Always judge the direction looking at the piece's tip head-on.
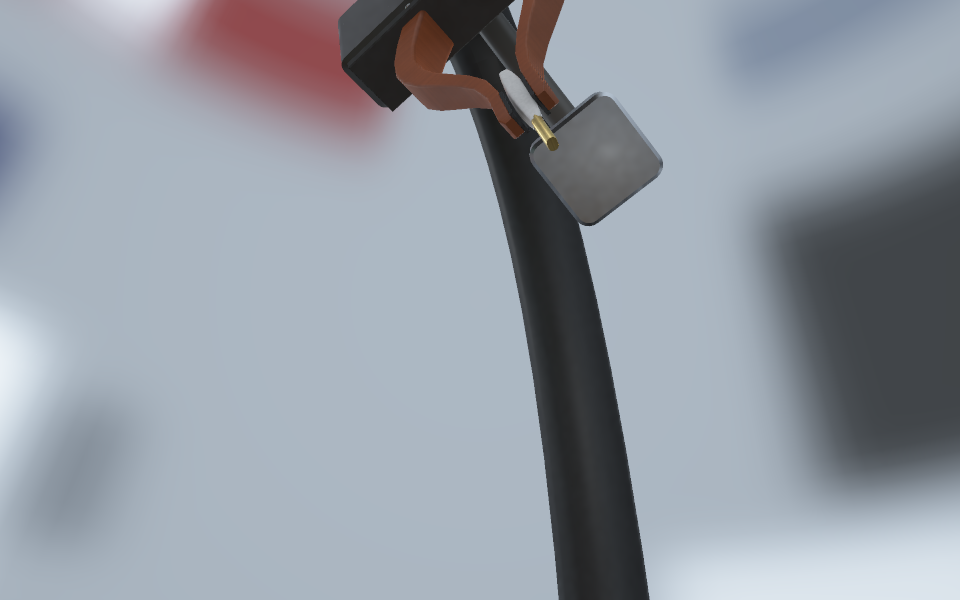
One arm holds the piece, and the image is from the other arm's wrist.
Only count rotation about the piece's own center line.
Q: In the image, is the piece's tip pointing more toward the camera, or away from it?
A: Toward
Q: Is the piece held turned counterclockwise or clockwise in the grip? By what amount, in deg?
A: 17 deg clockwise
